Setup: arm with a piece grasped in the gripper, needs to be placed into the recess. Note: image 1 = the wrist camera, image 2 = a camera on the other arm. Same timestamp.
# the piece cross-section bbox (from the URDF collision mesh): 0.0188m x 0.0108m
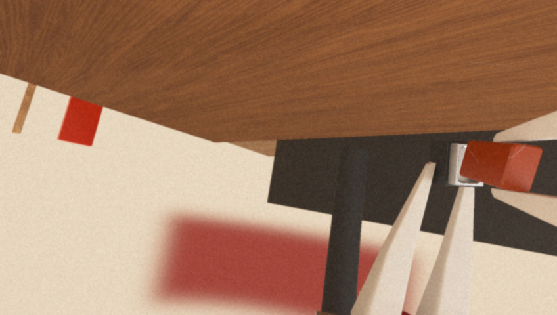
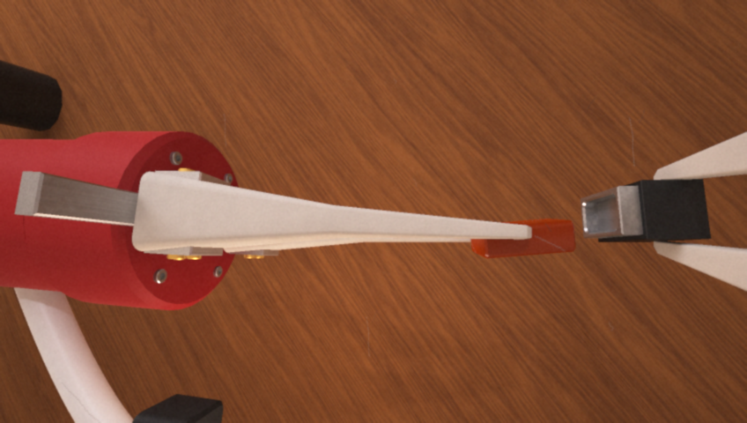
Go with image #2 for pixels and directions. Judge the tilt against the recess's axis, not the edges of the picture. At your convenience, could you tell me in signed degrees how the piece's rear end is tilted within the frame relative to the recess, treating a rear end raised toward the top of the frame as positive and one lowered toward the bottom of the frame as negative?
-4°
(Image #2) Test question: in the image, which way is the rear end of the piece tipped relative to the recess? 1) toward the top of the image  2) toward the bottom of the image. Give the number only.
2
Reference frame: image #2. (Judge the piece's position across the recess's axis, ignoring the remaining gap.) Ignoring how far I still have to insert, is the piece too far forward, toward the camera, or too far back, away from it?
It's too far back.
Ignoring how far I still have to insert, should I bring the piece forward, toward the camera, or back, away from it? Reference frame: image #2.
I should bring it forward.
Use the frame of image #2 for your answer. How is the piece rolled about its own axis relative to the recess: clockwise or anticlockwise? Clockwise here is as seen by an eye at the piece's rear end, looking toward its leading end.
clockwise
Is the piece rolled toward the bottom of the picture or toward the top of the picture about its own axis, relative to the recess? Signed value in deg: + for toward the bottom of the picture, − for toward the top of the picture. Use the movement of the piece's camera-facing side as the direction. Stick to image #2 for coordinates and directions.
8
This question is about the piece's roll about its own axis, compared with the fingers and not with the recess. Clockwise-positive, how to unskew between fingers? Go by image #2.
-9°
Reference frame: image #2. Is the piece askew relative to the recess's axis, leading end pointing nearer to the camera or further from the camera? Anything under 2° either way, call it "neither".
further
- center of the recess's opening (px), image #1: [470, 164]
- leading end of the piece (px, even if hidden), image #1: [473, 159]
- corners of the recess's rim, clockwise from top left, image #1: [460, 146], [482, 147], [480, 182], [458, 181]
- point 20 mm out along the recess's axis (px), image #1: [500, 168]
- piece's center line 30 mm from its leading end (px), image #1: [522, 168]
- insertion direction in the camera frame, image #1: [0.07, -0.04, 1.00]
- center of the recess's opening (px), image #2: [598, 214]
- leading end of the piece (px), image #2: [560, 233]
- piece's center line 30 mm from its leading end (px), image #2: [477, 240]
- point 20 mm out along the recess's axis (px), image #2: [539, 215]
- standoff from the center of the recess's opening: 12 mm
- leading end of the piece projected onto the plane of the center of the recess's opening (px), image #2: [595, 233]
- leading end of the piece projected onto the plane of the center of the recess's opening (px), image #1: [458, 158]
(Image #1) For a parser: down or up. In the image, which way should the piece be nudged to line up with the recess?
down
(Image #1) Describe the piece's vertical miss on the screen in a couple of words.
Too far up
